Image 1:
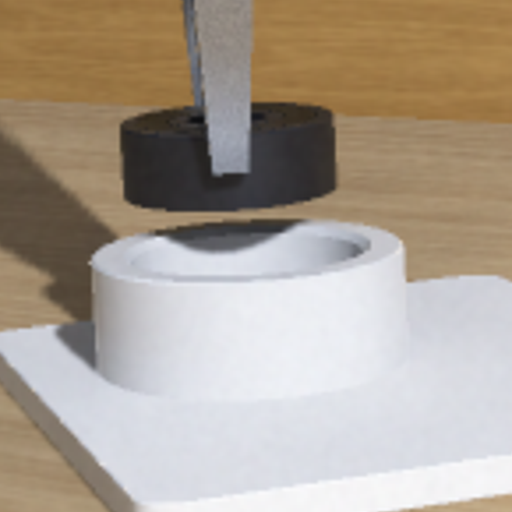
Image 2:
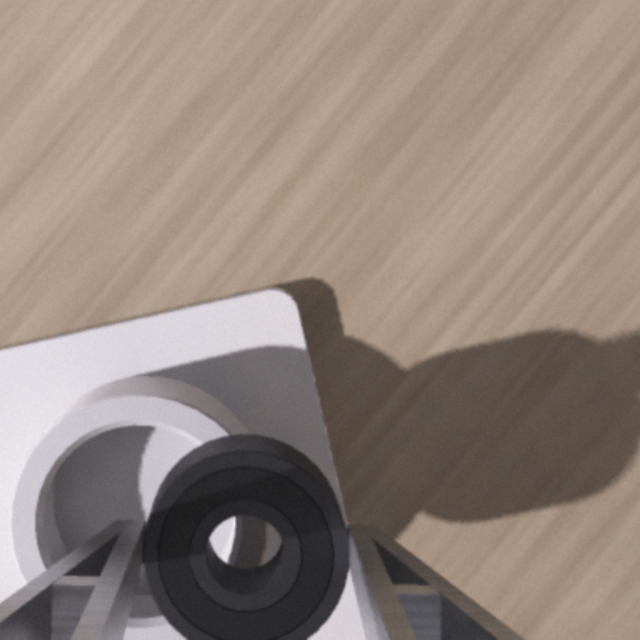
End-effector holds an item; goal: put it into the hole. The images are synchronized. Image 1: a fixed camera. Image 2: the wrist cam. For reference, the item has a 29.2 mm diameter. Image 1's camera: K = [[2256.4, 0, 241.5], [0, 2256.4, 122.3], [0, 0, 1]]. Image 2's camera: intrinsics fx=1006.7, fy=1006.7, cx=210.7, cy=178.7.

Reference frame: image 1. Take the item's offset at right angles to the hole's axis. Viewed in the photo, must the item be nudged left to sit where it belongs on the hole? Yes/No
No
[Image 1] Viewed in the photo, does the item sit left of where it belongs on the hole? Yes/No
Yes
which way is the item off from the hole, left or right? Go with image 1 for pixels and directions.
left
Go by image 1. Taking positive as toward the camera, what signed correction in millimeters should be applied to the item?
+16.6 mm
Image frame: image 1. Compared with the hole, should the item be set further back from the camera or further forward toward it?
Further forward
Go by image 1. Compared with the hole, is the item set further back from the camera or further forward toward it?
Further back
